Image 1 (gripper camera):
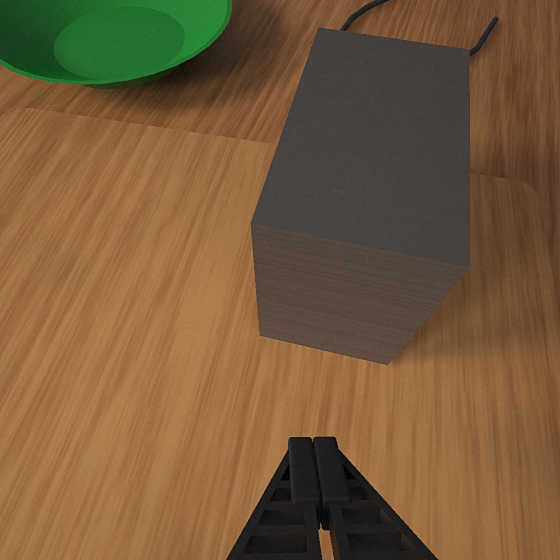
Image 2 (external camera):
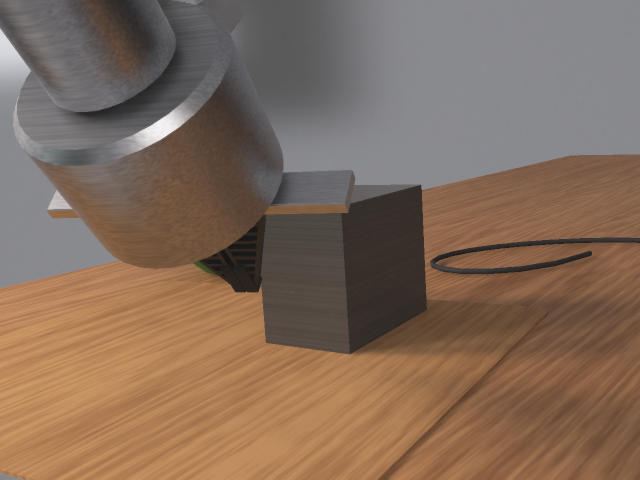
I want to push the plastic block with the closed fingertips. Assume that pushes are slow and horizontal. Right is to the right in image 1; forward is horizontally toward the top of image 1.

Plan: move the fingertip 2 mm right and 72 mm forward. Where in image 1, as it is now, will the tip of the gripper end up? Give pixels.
[310, 223]

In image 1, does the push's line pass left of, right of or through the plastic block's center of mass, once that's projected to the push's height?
Left of it

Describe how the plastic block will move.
It slides, and turns clockwise by about 10° (seen from above).
